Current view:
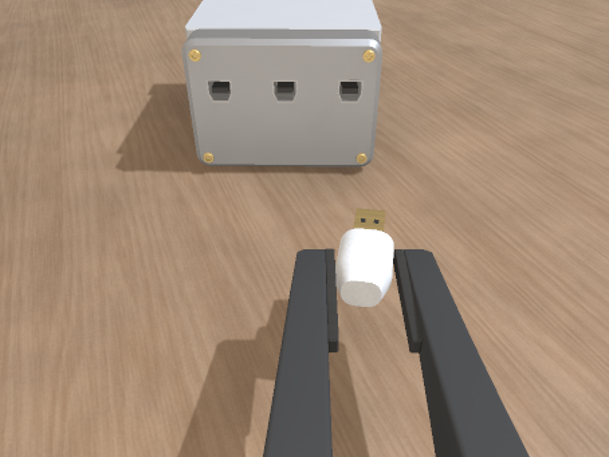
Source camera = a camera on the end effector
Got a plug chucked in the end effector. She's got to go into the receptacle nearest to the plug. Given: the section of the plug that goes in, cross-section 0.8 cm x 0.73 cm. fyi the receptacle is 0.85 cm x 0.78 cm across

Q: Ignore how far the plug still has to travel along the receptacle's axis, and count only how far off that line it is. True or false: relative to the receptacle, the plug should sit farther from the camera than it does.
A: False

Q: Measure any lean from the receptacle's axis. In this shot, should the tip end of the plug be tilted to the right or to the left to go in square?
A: It should be tilted to the left.
